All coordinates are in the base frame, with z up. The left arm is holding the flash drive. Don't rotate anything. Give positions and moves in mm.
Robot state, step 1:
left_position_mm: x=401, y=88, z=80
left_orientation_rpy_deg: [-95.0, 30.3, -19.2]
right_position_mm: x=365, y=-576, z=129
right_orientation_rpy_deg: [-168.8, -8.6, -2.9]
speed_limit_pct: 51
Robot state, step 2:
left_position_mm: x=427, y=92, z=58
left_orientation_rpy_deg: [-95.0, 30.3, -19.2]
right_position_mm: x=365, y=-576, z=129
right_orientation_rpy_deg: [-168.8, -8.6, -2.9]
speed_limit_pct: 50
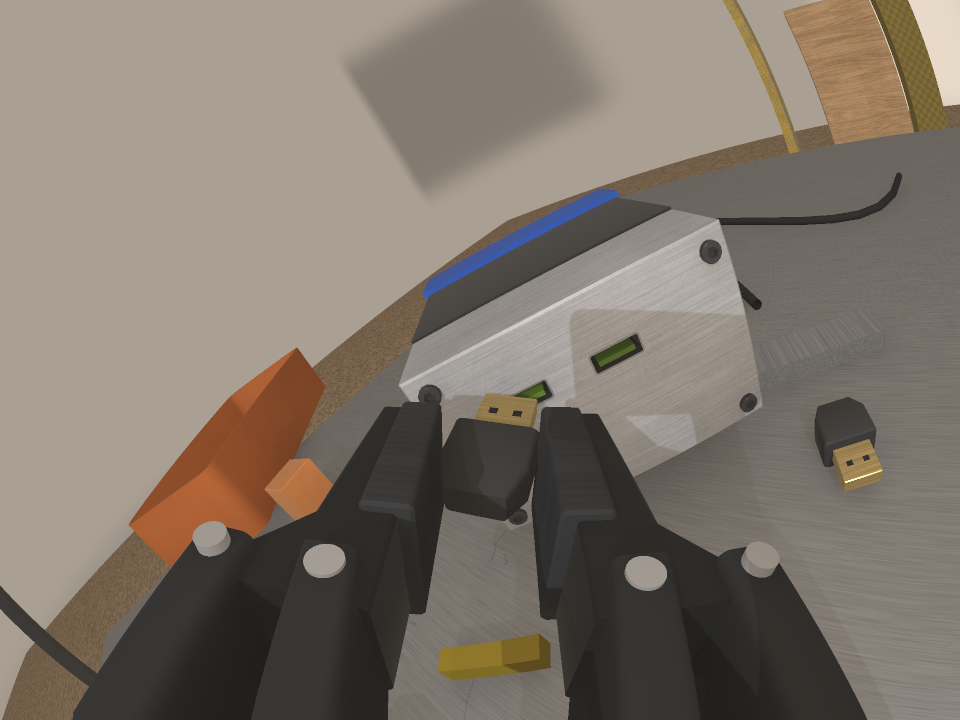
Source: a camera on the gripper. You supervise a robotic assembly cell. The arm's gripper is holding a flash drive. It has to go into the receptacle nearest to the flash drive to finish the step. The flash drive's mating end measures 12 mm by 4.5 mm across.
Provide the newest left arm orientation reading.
[-95.0, 30.3, -19.2]
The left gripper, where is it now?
x=427, y=92, z=58
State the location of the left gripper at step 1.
x=401, y=88, z=80
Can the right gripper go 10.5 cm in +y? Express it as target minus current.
x=0, y=105, z=0
